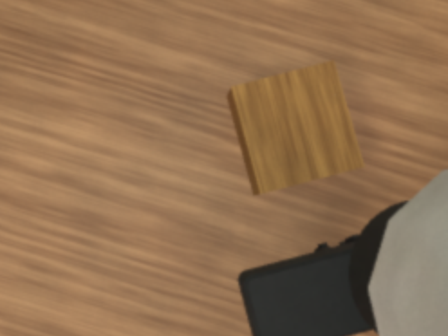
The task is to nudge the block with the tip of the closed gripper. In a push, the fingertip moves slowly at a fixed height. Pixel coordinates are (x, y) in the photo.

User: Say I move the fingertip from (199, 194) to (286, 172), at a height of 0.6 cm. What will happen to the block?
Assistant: It slides, and turns counterclockwise by about 35° (seen from above).
